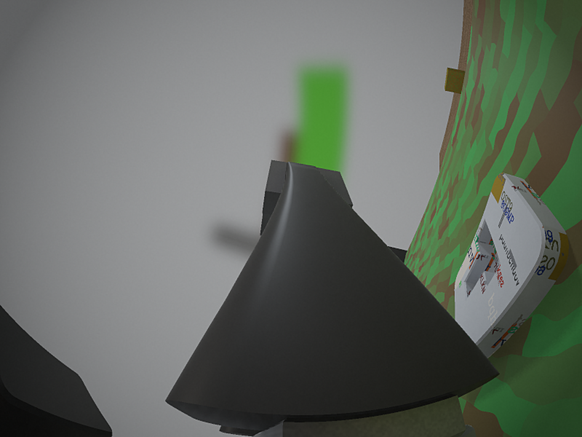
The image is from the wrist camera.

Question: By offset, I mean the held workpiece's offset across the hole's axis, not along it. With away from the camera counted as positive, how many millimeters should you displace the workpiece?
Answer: 10.5 mm
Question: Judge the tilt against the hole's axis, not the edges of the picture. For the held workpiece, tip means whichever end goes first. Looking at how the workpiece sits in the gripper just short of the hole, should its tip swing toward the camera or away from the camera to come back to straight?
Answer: Its tip should swing 30° toward the camera.
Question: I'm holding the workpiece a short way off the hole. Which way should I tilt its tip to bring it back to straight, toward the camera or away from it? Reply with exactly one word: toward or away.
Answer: toward
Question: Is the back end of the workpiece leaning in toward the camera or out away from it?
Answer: toward
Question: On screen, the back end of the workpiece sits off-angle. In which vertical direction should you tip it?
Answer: Up
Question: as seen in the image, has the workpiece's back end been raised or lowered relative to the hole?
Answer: it's been lowered.
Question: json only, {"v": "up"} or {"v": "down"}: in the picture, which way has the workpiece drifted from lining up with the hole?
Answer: {"v": "up"}
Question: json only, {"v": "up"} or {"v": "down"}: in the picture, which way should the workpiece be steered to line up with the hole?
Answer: {"v": "down"}
